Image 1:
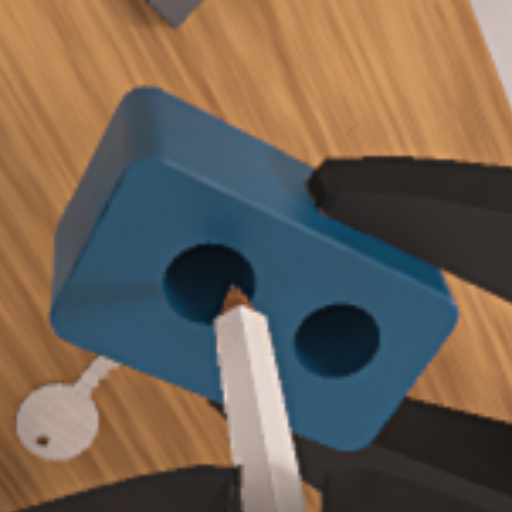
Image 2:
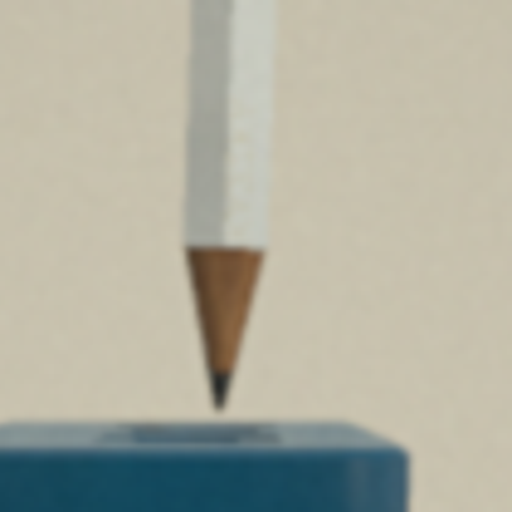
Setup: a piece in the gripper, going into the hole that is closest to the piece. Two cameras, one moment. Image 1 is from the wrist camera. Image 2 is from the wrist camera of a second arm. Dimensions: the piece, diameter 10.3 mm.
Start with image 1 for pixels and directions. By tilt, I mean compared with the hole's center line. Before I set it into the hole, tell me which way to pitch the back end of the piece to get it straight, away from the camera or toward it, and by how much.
Away from the camera by 2°
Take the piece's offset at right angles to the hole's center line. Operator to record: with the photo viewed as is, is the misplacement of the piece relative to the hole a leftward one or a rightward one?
Rightward
